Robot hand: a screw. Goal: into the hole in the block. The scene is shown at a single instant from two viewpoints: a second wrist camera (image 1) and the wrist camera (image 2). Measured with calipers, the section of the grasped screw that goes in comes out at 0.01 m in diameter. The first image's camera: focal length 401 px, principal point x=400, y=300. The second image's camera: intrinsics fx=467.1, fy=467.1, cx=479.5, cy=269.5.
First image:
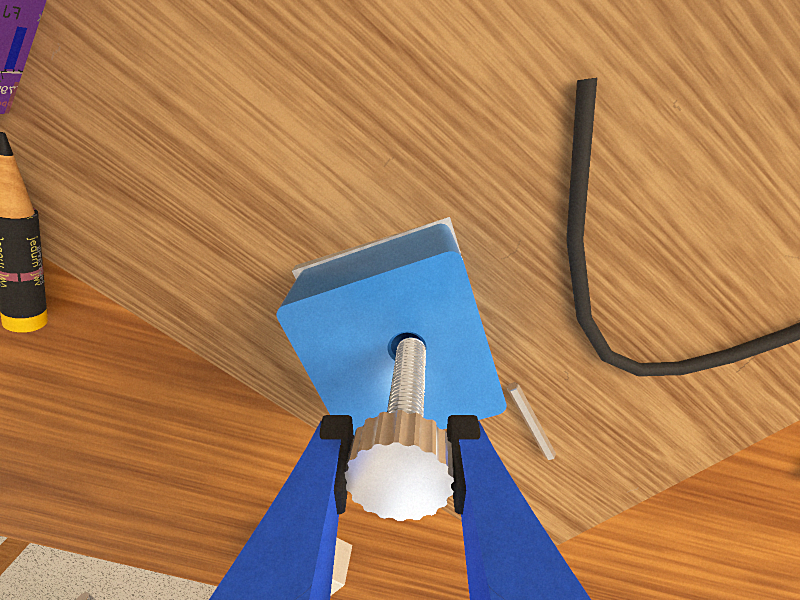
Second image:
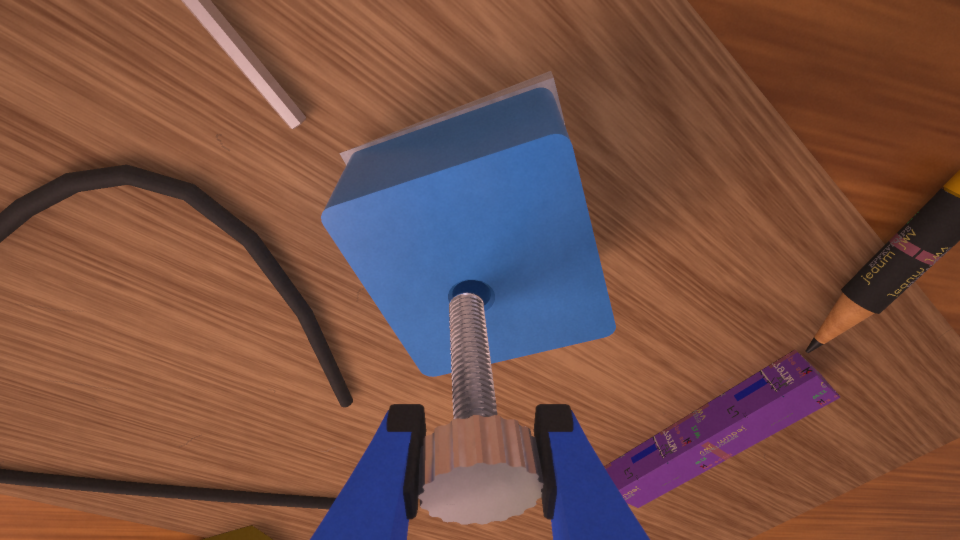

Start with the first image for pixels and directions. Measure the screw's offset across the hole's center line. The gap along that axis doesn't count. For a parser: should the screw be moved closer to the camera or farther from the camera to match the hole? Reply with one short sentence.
It should be moved farther from the camera.
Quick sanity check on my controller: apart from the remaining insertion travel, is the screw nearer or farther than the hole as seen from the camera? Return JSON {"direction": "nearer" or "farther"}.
{"direction": "nearer"}
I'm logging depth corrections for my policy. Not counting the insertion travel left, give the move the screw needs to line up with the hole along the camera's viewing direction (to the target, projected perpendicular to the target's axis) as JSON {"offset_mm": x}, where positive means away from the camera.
{"offset_mm": 0.8}
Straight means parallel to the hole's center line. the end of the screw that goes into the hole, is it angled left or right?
right
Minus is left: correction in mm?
-1.5 mm
